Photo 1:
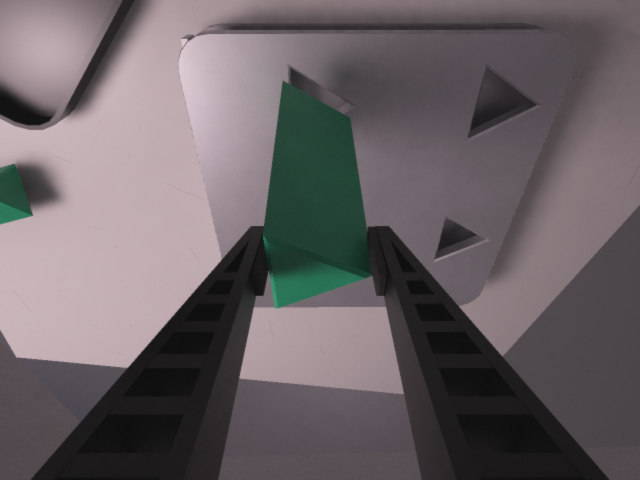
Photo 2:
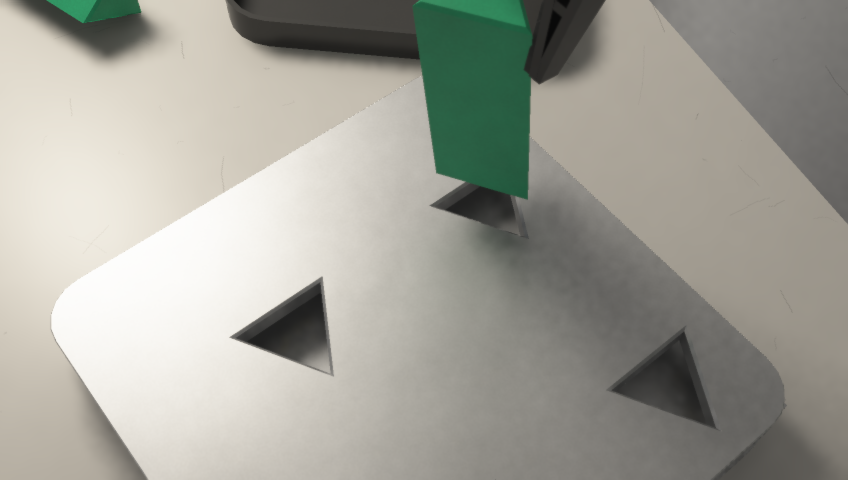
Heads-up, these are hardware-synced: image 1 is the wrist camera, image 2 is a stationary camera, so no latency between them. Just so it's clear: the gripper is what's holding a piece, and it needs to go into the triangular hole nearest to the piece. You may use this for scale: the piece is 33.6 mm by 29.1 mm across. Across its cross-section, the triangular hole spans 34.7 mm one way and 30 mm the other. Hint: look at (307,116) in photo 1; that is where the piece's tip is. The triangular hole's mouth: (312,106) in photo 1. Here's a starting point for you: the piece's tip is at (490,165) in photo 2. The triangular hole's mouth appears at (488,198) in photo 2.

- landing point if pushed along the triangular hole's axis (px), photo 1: (307,103)
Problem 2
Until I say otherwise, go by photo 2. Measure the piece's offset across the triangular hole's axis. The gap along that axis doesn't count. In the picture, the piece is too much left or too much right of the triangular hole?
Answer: Too much left
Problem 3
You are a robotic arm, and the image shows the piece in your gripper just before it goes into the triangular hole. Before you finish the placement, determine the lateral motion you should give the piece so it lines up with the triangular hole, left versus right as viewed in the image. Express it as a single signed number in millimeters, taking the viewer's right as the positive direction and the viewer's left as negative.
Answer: +0.8 mm
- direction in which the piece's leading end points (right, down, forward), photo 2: [0.08, 0.45, 0.89]
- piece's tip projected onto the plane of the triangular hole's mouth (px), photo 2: (487,193)
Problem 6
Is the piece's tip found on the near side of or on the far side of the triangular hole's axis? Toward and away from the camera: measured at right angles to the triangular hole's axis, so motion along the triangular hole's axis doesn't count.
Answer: far side
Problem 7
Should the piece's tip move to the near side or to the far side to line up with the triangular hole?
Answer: near side
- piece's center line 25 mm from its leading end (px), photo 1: (306,147)
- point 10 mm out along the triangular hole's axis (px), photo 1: (312,113)
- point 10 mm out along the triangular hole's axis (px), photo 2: (490,183)
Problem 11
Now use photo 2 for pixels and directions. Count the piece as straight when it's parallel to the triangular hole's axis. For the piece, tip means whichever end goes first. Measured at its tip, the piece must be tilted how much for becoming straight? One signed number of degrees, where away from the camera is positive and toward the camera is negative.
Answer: -6°
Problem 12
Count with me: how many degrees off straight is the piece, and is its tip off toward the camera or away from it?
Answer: 6 degrees, away from the camera.
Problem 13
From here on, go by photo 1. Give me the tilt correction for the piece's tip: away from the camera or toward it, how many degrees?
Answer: Away from the camera, 8°
